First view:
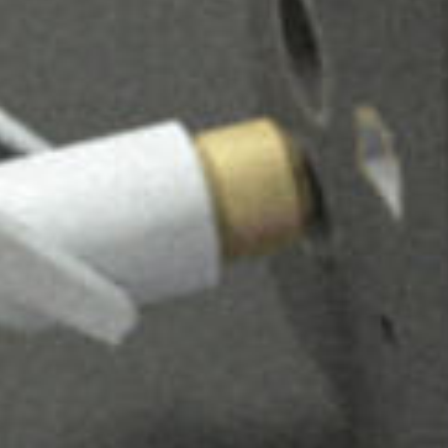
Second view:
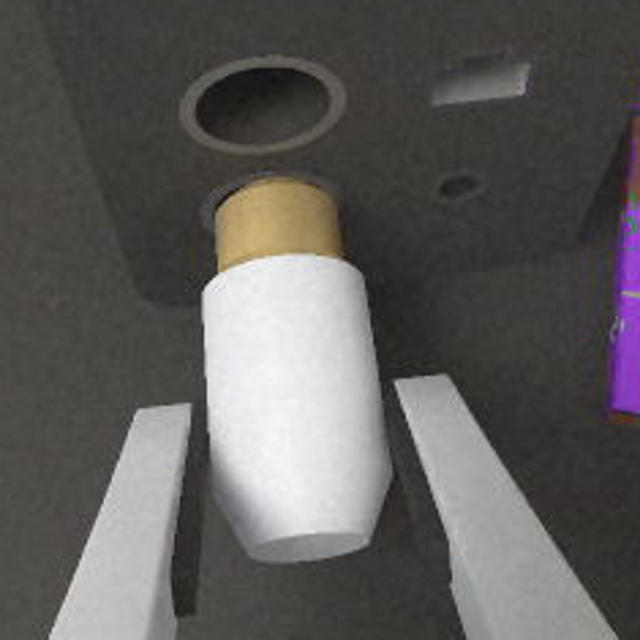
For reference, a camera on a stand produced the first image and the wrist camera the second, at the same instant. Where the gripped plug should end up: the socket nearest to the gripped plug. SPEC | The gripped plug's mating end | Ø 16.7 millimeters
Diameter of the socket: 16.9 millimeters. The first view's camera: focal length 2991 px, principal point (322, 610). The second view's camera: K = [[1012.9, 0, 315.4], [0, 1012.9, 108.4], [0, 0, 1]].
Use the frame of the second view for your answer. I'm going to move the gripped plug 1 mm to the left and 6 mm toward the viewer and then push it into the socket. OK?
No. That move goes the wrong way. Move the gripped plug 1 mm to the left and 6 mm away from the viewer. Then slide it straight in.
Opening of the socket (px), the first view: (313, 211)
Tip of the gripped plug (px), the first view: (297, 179)
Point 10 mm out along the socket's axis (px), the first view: (240, 231)
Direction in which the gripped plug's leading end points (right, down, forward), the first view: [0.95, -0.26, 0.20]
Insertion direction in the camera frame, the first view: [0.94, -0.28, 0.21]
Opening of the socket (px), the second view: (271, 209)
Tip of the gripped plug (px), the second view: (274, 199)
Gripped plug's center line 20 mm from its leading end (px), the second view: (288, 335)
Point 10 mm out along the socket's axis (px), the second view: (279, 271)
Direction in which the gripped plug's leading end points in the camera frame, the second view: [-0.11, -0.81, 0.57]
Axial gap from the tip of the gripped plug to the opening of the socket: 2 mm
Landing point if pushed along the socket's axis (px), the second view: (273, 187)
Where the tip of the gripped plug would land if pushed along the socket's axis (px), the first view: (311, 175)
